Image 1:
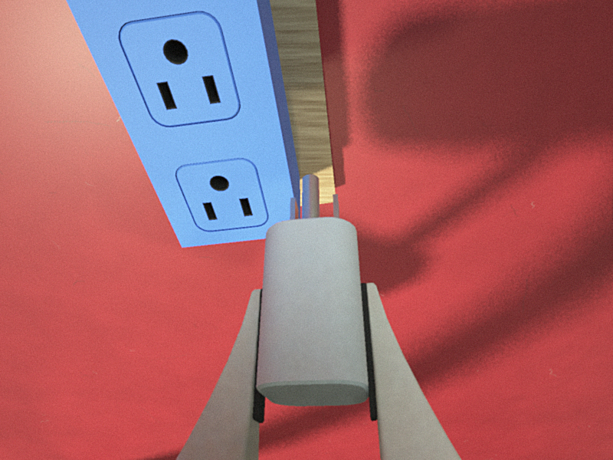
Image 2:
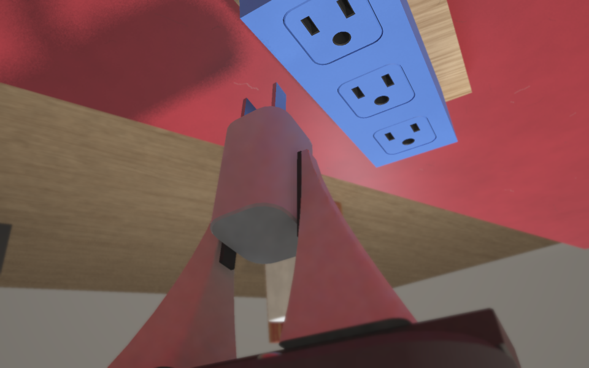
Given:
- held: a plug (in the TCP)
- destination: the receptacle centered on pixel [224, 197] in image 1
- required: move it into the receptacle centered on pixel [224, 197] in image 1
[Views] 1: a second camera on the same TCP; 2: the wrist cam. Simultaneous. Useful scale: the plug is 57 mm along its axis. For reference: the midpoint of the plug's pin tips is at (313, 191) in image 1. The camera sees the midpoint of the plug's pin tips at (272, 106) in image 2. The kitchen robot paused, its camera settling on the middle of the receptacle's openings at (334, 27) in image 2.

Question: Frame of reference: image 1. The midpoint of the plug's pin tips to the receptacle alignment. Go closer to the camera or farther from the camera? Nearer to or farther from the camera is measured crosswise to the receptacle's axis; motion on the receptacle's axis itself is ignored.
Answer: farther
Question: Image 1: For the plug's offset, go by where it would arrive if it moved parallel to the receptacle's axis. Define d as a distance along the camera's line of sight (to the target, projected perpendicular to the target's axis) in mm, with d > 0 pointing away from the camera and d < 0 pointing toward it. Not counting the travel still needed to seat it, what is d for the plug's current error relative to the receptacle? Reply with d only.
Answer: -16.0
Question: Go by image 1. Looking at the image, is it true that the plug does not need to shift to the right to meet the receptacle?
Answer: Yes
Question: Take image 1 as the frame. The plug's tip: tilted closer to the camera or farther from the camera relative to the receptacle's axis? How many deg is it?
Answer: closer, 16°
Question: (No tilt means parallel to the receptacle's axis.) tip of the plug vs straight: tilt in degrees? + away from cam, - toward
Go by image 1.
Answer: -16°
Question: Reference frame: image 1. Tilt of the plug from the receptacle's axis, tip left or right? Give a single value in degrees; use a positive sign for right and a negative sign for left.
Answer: -1
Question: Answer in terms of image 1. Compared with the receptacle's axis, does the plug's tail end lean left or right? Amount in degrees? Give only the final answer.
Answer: right, 1°
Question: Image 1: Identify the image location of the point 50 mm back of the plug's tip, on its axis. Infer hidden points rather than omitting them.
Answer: (314, 365)
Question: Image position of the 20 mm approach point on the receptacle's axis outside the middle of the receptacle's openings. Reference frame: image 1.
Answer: (215, 238)
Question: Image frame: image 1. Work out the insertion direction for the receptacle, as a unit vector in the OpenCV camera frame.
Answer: [-0.02, -0.67, 0.74]
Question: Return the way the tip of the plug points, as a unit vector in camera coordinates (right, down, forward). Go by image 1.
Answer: [0.00, -0.85, 0.53]
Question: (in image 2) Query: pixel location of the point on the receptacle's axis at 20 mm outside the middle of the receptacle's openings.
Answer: (343, 74)
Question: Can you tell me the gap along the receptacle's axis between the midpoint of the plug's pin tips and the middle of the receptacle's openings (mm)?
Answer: 13.1 mm
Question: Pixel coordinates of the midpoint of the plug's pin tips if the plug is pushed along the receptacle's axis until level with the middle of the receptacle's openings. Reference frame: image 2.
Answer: (270, 78)
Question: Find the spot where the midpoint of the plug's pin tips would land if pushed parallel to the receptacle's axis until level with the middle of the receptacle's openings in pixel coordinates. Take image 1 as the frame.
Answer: (311, 166)
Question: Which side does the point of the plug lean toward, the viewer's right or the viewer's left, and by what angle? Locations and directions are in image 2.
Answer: The viewer's right, 4°
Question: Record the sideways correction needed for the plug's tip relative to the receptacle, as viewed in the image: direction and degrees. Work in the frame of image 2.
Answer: Left, 4°
